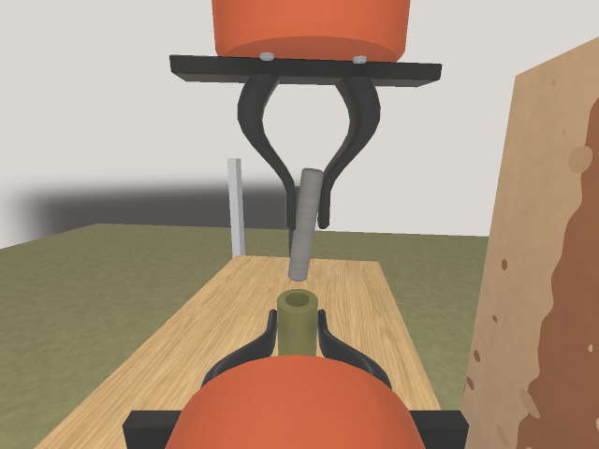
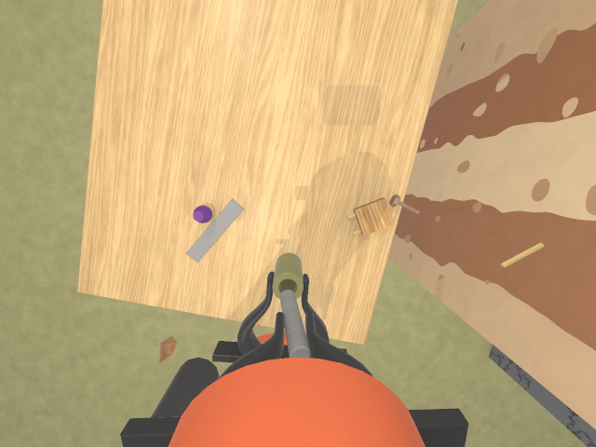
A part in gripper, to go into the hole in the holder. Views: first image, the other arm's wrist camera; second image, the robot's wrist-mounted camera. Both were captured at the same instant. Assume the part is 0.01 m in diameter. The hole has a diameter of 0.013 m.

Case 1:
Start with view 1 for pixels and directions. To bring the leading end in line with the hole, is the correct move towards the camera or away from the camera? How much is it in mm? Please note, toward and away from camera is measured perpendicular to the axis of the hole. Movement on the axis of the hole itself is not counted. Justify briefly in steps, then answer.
View 1: leading end at (297,277), hole at (297,299)
View 2: leading end at (287,295), hole at (287,287)
Let g be the gap along the axis, d the offset away from view 1's camera, and s the offset to the right in view 1
s ≈ -0.1 mm
In view 1 it looks 10.7 mm out along the axis: 0.84 g + 0.55 d = 10.7
In view 2 it looks 5.2 mm out along the axis: 0.46 g - 0.89 d + 0.03 s = 5.2
Solving: g = 12.4 mm, d = 0.6 mm
=> Towards, 0.6 mm
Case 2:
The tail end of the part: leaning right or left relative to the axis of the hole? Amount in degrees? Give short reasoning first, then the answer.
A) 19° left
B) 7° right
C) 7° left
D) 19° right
Leading end at (297,277)
50 mm back along its center line: (311,180)
If it were straight, that would be at (297,179)
The difference has a component of 14.0 px right
At about 2.2 px/mm, that's 14.0 / 2.2 = 6.4 mm
Its tail end leans asin(6.4 / 50) = 7° that way, so its leading end points left
=> B
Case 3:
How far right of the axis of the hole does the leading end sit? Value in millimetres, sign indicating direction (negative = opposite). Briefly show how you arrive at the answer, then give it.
Leading end at (297,277), hole at (297,299)
Gap along the axis ≈ 12.4 mm
Pushed straight in, it lands at (297,298)
Its miss has a component of 0.3 px left
Scale that way ≈ 1.91 px/mm
Offset = 0.3 / 1.91 = 0.2 mm
=> -0.2
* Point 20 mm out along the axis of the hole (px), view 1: (297,264)
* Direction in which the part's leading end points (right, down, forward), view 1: [-0.13, 0.95, 0.30]
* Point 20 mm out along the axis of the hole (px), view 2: (287,302)
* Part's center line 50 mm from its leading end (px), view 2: (298,349)
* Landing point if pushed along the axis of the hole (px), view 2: (287,286)
